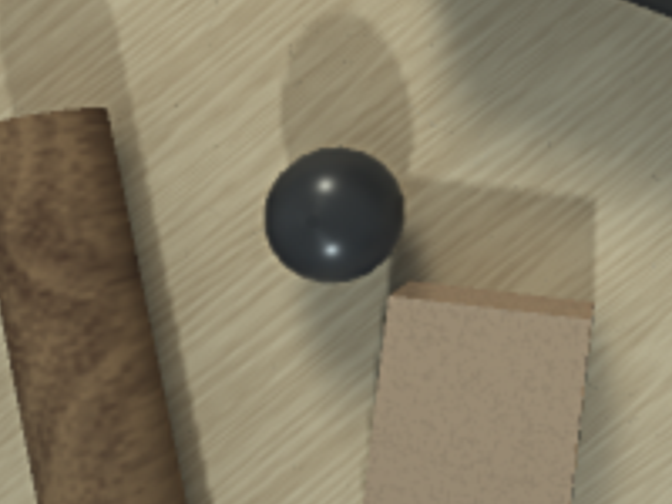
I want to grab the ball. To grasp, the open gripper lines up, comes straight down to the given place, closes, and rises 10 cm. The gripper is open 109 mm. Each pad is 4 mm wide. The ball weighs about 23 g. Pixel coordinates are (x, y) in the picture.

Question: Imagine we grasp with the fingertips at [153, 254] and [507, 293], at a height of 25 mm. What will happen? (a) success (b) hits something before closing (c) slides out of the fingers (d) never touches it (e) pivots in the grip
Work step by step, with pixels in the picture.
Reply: Way in: clear.
The fingers overlap it by 10 mm from their tips.
They meet a corner or a slope.
That's too steep for friction to hold.
Answer: c
